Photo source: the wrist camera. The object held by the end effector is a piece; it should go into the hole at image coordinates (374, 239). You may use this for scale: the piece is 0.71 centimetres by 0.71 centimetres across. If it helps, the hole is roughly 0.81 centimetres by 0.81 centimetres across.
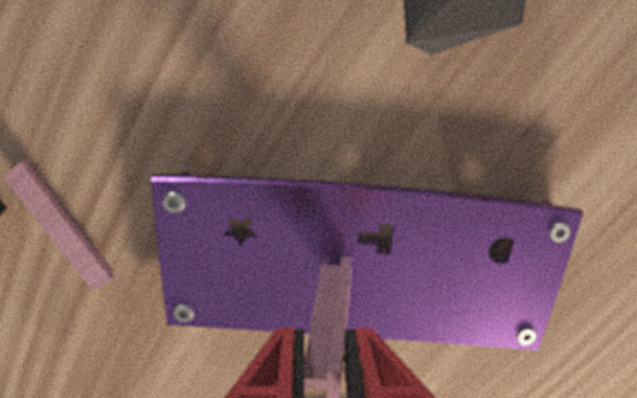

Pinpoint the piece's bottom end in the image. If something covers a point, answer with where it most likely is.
(336, 269)

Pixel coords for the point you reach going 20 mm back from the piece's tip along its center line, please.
(329, 319)

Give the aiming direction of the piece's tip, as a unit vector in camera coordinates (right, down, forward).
[0.11, -0.63, 0.77]

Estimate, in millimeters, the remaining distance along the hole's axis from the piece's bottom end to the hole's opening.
2.2 mm

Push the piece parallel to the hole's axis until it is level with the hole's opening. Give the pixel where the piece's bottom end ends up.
(336, 264)

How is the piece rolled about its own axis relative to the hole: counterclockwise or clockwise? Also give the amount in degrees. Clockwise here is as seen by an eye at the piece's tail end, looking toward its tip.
3° counterclockwise

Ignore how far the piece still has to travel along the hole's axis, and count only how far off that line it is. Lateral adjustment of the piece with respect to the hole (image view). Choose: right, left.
Right

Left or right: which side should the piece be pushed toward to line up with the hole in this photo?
right

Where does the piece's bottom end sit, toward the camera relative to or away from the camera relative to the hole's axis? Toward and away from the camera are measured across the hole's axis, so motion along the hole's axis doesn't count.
away

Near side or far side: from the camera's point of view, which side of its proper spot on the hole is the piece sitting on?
Far side

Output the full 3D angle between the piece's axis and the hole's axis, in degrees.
4
